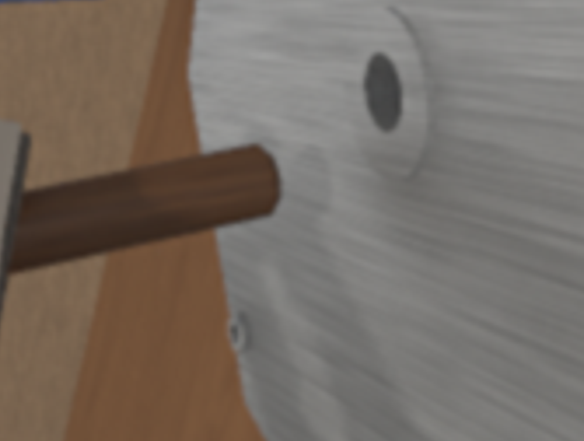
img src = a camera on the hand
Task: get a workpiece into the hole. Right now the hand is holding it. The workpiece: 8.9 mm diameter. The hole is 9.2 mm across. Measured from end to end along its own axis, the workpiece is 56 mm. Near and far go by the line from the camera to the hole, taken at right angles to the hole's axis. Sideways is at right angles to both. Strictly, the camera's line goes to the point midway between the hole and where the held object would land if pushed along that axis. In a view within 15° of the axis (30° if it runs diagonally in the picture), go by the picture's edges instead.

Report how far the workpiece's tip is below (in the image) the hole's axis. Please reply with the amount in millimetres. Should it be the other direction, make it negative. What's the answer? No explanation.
8.6
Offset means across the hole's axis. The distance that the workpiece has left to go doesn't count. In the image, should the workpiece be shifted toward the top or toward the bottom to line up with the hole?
Toward the top
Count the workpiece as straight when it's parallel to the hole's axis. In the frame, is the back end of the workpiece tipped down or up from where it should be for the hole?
down
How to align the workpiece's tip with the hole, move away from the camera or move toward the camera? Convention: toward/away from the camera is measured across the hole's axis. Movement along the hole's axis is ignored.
Toward
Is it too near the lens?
No
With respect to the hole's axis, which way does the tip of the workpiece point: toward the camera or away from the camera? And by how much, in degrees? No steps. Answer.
5 degrees toward
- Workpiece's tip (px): (272, 177)
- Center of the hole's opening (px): (382, 92)
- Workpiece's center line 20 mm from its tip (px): (122, 209)
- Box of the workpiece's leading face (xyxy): [264, 152, 282, 202]
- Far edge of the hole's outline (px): (364, 94)
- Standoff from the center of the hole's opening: 7.5 mm
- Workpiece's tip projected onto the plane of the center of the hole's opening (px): (325, 171)
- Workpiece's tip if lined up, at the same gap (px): (327, 96)
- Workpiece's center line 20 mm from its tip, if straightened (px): (124, 193)
